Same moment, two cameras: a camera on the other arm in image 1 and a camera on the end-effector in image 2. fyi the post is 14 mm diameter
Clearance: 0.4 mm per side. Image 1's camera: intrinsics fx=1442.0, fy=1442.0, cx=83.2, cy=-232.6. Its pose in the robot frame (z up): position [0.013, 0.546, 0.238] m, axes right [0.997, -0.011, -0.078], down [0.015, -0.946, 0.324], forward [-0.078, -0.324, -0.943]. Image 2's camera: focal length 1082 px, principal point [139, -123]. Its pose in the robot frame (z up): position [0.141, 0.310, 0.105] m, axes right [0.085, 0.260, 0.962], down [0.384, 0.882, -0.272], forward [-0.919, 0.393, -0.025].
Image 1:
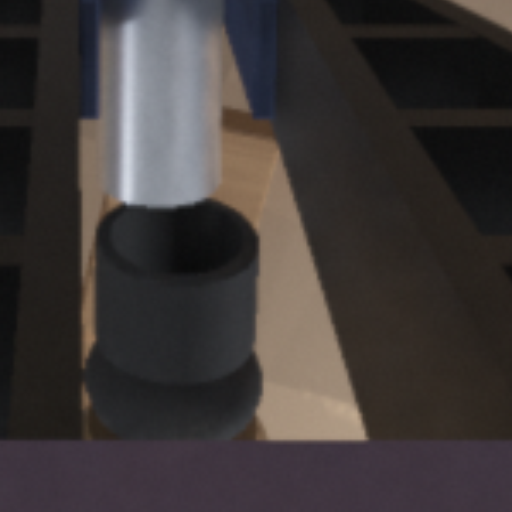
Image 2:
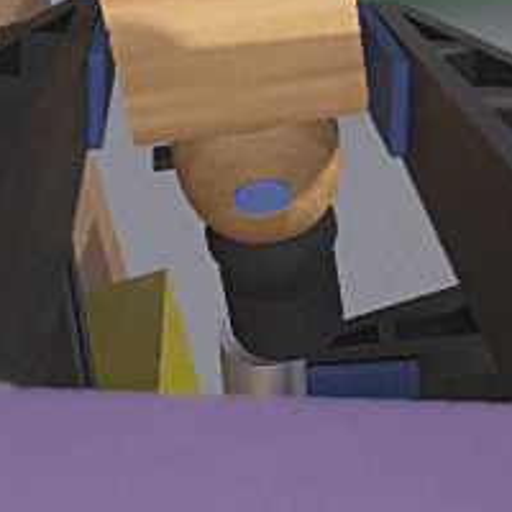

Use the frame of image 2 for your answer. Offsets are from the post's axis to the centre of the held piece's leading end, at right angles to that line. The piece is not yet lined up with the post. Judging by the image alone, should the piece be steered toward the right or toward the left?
Toward the left
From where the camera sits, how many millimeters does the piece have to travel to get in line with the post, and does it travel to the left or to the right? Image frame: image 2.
4.2 mm, to the left
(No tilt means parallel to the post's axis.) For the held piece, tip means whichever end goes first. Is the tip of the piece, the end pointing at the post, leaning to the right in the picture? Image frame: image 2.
Yes
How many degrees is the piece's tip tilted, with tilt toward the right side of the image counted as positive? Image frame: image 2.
6°
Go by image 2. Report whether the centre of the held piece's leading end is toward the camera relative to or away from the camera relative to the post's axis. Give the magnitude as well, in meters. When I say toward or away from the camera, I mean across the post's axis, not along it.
0.0017 m toward
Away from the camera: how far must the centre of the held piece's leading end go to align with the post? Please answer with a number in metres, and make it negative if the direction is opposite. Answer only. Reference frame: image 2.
0.0017
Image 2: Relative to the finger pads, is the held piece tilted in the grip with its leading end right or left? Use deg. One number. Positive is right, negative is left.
11
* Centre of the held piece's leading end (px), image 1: [177, 235]
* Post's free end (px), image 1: [157, 178]
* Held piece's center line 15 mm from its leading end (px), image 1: [173, 352]
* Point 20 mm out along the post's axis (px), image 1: [155, 342]
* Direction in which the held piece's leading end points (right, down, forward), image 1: [0.01, -0.97, -0.25]
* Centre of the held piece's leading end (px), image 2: [286, 317]
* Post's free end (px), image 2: [261, 331]
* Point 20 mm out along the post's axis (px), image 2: [255, 235]
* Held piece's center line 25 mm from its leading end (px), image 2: [264, 192]
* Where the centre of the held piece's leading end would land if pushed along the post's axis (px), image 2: [287, 339]
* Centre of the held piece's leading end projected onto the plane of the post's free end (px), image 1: [177, 194]
